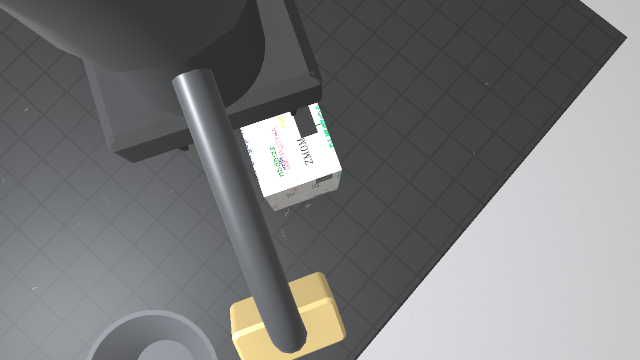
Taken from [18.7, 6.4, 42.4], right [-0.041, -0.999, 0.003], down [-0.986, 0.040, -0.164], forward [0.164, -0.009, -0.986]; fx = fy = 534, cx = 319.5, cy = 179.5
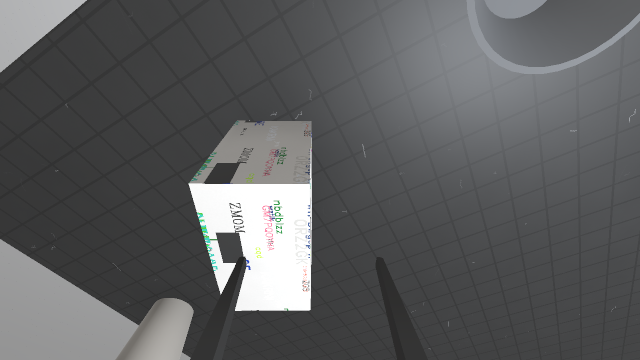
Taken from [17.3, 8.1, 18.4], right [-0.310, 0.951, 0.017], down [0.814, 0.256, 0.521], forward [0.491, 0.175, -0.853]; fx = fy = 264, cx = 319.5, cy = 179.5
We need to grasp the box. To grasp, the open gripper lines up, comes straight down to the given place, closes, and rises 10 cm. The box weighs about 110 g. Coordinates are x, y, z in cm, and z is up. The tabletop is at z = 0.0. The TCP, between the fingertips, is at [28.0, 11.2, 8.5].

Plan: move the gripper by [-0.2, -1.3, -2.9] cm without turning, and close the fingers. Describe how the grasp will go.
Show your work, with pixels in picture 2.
Open fingertips: [236, 217] and [349, 218]
Their height above the table: 5.6 cm
Way in: a finger hits the box at [220, 255].
Answer: A finger hits the box on the way in.

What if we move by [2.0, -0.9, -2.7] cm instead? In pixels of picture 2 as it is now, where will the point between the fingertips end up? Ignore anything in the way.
[290, 246]

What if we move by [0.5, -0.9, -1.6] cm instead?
[295, 242]

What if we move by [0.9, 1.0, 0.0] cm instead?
[324, 275]

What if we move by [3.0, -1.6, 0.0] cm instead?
[269, 289]
